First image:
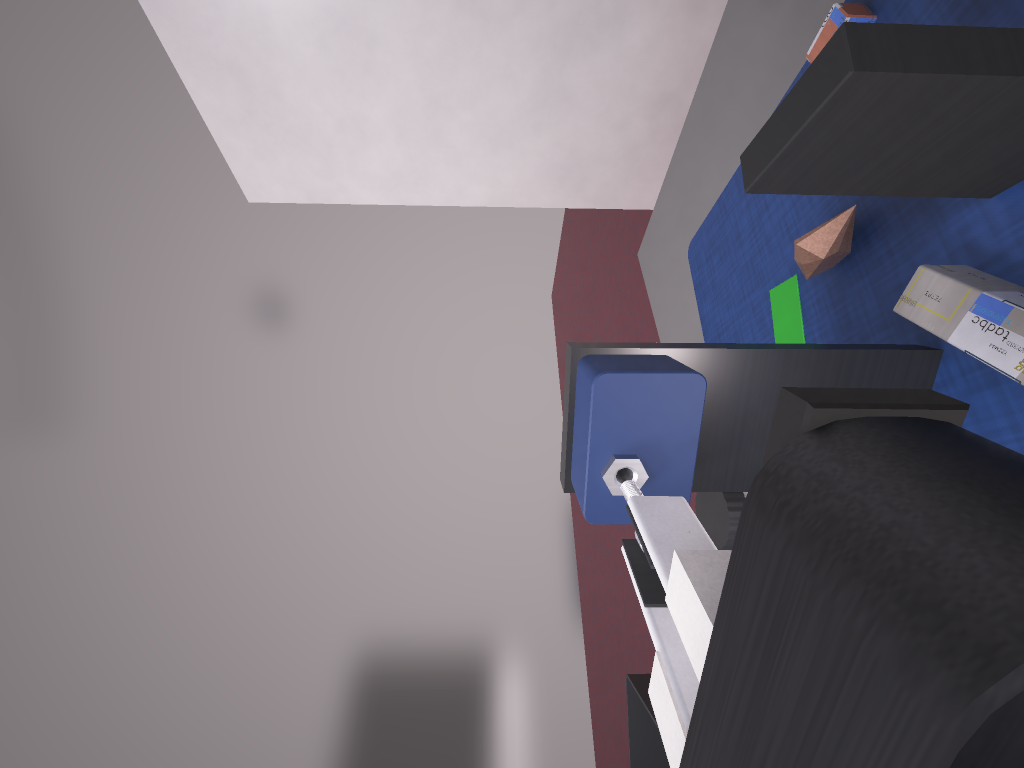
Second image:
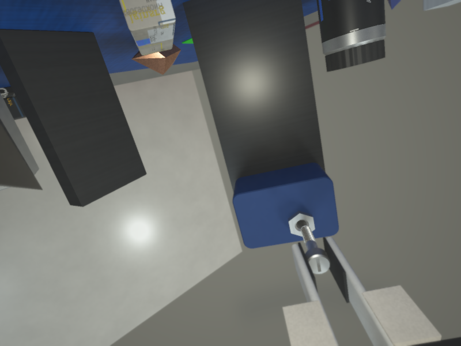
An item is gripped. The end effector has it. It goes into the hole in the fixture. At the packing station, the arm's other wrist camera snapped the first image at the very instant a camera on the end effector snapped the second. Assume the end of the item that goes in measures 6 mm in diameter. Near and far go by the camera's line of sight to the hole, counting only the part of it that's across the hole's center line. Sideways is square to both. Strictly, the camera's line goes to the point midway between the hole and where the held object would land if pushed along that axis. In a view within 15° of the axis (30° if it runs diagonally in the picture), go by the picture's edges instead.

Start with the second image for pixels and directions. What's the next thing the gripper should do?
Shift the item 1.2 mm to the left. Then push it straight in.
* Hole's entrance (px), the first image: [625, 477]
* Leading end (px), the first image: [628, 487]
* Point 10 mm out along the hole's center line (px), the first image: [634, 491]
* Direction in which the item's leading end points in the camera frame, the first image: [-0.04, -0.28, 0.96]
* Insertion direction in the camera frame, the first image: [-0.04, -0.28, 0.96]
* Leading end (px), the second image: [305, 229]
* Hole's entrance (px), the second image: [301, 225]
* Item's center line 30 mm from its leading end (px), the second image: [318, 264]
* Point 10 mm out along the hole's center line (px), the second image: [305, 234]
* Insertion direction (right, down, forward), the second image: [0.08, -0.33, 0.94]
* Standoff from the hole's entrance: 4.6 mm
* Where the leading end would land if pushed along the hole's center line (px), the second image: [304, 225]
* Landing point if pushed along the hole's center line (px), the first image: [624, 480]
